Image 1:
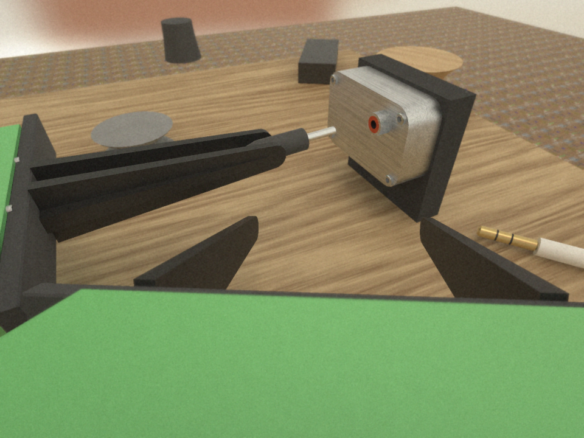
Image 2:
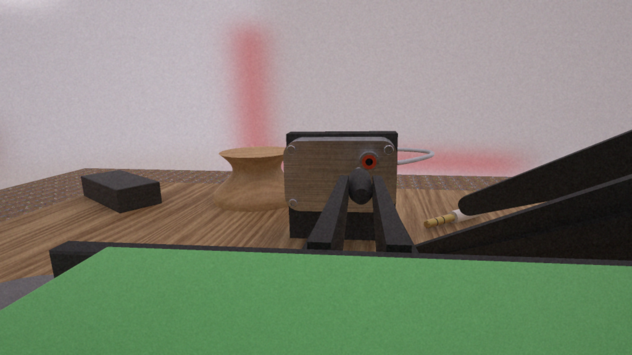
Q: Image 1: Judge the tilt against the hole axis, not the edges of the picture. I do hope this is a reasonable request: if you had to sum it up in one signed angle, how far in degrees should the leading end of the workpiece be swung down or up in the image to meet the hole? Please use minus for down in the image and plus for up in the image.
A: -2°
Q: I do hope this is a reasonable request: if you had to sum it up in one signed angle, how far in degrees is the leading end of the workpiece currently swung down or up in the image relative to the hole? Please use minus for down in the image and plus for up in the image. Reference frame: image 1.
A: +2°
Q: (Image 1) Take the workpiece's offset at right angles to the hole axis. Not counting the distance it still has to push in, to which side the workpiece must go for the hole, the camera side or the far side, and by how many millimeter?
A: To the camera side, 5.9 mm.
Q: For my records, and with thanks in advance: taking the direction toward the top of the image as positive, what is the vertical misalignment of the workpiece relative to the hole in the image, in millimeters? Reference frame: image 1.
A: +2.2 mm
